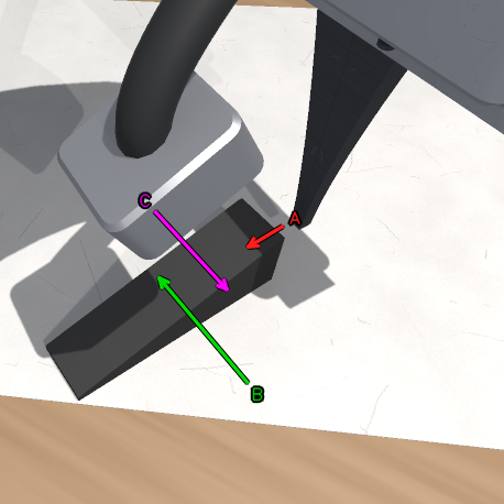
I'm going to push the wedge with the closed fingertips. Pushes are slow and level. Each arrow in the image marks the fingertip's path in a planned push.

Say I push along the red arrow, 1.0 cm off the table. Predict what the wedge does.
It slides along with almost no turn.
